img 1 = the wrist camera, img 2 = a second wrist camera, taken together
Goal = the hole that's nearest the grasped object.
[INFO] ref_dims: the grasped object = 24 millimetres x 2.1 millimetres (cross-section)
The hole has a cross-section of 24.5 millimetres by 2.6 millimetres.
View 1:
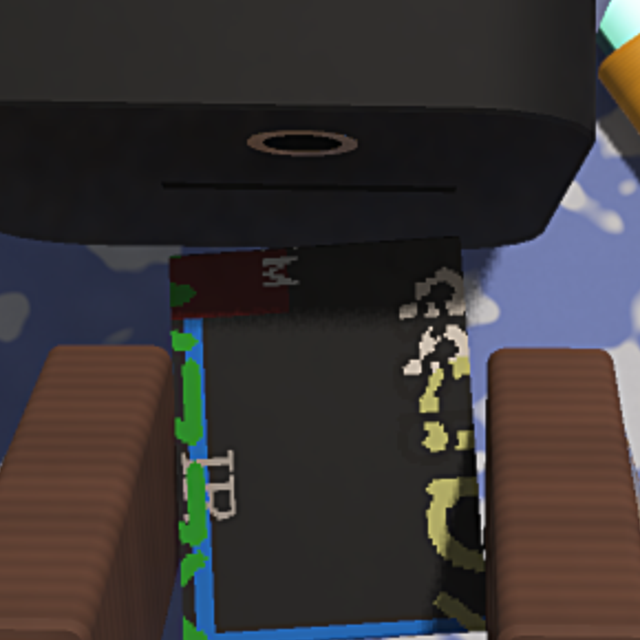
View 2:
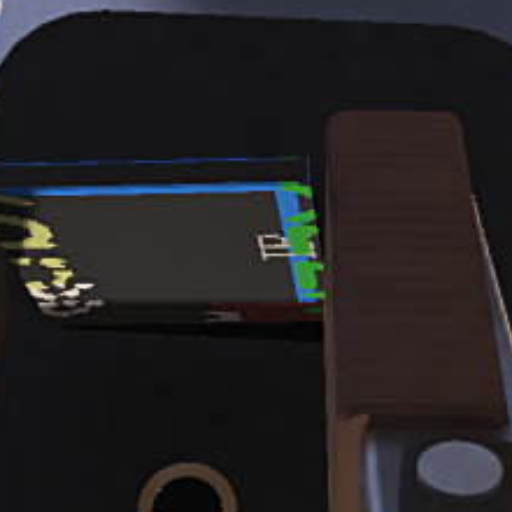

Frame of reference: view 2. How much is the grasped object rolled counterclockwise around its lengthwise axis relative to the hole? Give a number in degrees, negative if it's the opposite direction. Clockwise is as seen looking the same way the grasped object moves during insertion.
3
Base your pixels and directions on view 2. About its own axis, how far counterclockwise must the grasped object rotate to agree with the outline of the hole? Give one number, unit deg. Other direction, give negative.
-3
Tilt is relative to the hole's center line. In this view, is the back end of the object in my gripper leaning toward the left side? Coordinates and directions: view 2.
Yes
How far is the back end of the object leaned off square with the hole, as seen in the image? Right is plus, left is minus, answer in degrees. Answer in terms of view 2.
-5°
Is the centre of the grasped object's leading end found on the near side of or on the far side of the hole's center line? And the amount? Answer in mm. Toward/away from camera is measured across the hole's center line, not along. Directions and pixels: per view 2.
near side, 1.1 mm
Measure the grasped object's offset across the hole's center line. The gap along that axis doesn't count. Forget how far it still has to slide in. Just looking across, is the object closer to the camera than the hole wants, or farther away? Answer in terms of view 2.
closer
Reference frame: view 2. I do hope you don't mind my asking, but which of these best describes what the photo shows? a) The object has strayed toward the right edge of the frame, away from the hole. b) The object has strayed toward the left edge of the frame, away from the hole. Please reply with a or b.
b
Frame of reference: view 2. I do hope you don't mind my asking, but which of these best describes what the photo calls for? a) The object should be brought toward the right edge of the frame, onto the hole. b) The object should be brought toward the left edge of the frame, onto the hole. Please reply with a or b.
a
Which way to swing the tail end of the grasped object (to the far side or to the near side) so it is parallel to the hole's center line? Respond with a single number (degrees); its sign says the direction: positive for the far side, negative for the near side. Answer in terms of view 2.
4
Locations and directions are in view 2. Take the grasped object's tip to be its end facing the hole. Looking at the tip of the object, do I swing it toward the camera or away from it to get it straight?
Toward
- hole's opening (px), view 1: (309, 187)
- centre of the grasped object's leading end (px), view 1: (314, 248)
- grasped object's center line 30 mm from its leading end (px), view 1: (335, 615)
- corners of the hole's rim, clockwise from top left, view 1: (160, 182), (456, 186), (455, 192), (164, 188)
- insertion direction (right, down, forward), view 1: [0.01, -0.99, 0.12]
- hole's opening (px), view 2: (201, 322)
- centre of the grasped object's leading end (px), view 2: (191, 312)
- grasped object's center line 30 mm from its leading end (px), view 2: (141, 184)
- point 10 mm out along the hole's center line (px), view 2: (197, 278)
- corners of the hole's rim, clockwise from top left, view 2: (64, 300), (342, 315), (340, 344), (61, 328)
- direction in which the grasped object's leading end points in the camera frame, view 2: [0.11, 0.41, 0.91]
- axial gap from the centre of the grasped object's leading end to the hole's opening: 5.3 mm
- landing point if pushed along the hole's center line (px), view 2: (193, 334)
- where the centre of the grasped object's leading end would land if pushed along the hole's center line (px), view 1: (316, 184)
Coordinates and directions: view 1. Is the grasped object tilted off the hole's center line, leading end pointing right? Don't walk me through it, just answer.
no
